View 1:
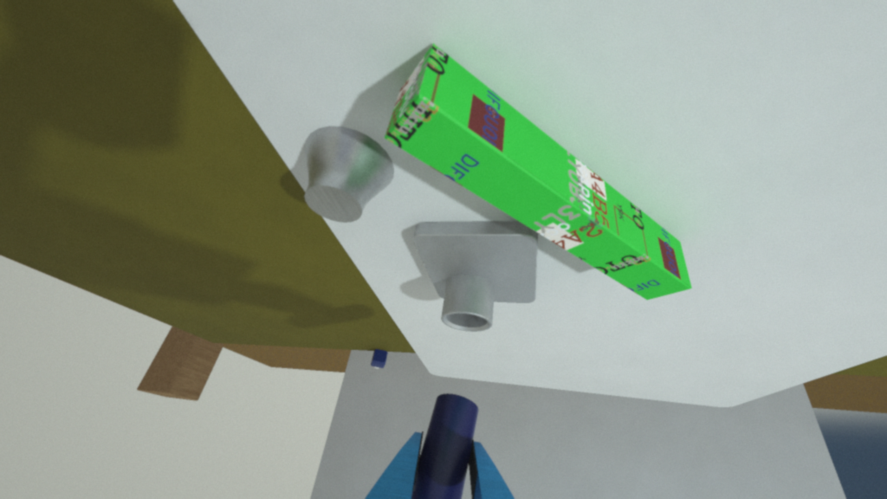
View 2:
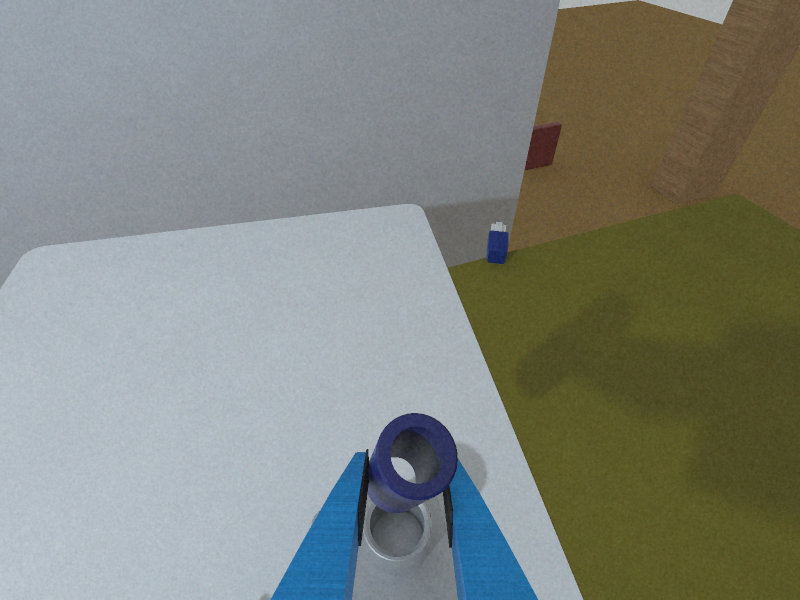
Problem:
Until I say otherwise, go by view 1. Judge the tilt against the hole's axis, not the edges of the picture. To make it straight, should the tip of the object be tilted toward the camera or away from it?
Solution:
The tip should be tilted 16° toward the camera.

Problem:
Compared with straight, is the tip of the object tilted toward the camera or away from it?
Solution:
The tip is tilted 16° away from the camera.

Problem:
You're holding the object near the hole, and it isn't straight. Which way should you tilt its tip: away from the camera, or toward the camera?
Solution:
toward

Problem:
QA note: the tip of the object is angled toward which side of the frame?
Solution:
Right

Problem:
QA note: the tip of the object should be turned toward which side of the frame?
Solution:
Left

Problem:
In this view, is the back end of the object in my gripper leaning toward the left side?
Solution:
Yes
